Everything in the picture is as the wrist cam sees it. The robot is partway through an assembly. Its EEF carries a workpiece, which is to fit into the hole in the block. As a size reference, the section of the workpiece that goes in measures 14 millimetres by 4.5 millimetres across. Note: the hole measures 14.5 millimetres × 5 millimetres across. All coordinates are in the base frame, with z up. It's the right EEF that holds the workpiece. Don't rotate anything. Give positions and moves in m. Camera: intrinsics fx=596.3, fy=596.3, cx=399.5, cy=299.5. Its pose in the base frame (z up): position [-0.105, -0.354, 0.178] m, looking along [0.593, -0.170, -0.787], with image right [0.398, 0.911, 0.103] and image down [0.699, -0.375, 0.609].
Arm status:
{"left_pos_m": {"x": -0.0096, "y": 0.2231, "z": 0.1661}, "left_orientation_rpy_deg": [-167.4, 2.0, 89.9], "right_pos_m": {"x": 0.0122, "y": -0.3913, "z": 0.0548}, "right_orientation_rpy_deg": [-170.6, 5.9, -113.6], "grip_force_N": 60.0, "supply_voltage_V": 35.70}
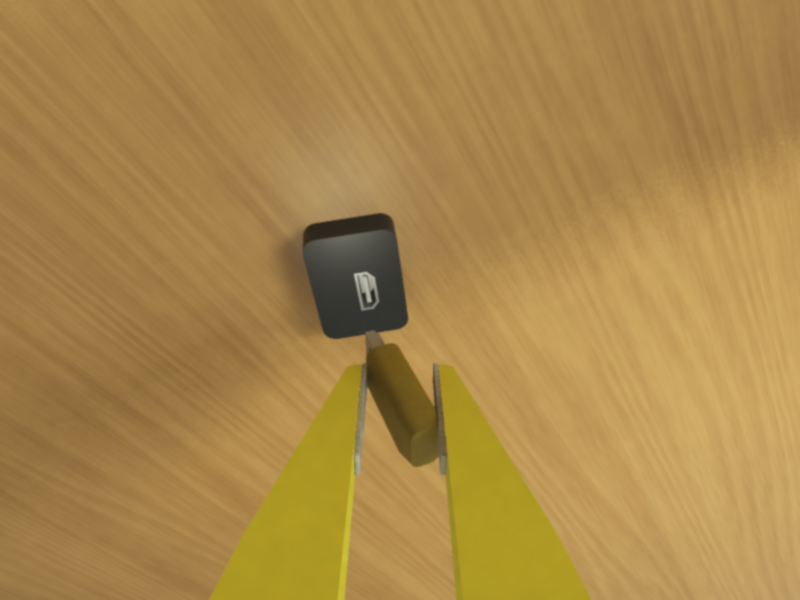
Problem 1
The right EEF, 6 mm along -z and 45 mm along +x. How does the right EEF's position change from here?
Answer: {"x": 0.0450, "y": 0.0000, "z": -0.0060}

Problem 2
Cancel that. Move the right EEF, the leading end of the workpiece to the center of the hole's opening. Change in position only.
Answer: {"x": 0.0020, "y": -0.0006, "z": -0.0318}
